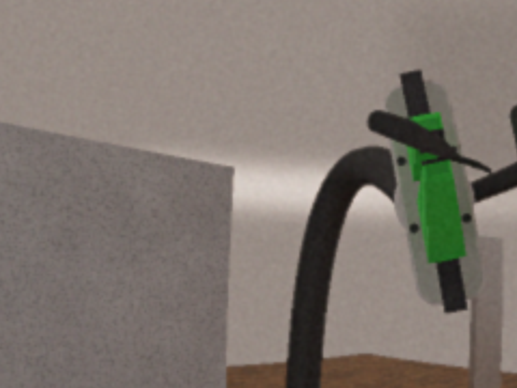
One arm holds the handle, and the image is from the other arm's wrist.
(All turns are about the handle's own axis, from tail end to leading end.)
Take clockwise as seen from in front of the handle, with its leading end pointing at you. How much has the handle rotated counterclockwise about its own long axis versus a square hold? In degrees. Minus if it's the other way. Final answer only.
-31

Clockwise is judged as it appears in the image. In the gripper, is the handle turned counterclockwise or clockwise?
clockwise

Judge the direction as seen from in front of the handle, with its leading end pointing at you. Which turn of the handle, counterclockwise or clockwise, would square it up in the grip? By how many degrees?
counterclockwise, 31°
